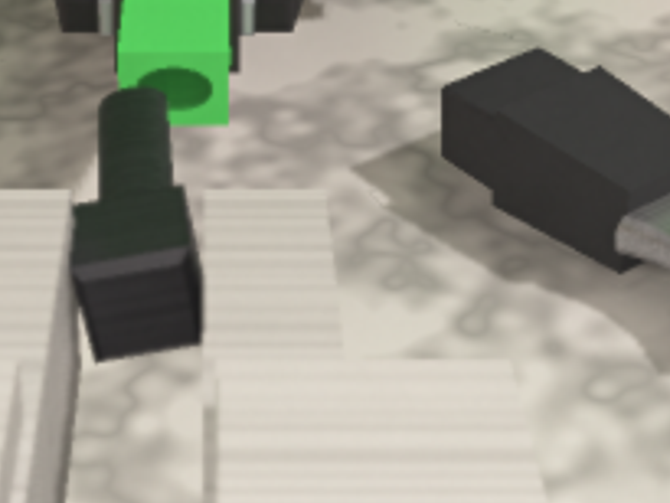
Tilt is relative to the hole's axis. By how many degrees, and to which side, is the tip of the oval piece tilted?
3.5° to the left

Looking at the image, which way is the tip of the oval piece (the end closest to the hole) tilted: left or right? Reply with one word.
left

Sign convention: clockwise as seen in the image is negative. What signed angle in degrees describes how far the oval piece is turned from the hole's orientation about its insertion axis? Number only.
9.9

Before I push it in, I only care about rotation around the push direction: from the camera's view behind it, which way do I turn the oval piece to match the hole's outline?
Clockwise

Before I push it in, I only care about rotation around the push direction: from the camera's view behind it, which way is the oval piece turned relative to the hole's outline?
Counterclockwise

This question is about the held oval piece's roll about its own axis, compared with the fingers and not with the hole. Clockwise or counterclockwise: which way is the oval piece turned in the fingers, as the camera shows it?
counterclockwise

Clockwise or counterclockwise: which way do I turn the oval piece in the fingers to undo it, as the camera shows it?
clockwise

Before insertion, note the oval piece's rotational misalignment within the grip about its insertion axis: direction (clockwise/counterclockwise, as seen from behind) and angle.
Counterclockwise, 9.9°

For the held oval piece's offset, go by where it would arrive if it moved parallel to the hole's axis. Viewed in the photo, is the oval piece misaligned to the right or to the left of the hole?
Left
